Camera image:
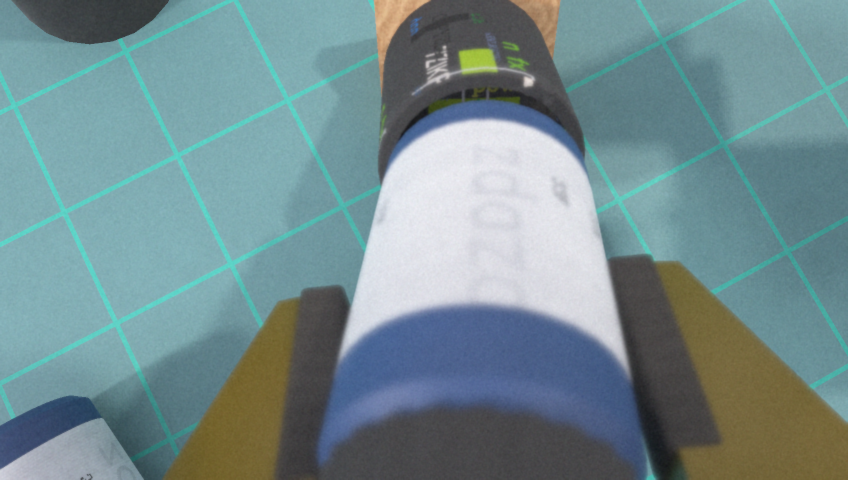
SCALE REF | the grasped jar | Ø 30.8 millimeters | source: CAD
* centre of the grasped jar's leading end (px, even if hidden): (484, 184)
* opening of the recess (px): (481, 169)
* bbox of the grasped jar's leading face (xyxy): [400, 106, 572, 248]
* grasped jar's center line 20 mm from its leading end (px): (482, 273)
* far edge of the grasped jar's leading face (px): (495, 247)
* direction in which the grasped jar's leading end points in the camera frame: [0.08, -0.65, 0.75]
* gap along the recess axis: 12.3 mm
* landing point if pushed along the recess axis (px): (477, 141)
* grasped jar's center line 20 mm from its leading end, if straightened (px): (500, 275)
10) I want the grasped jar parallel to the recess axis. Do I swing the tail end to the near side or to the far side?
far side
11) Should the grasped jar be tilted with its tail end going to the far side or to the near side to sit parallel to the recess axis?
far side
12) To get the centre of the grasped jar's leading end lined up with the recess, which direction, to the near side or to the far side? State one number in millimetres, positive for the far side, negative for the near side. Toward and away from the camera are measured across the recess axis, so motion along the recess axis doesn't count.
+5.9
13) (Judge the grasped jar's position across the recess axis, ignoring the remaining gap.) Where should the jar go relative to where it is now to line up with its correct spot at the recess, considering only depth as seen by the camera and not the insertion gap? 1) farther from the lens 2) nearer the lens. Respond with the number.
1
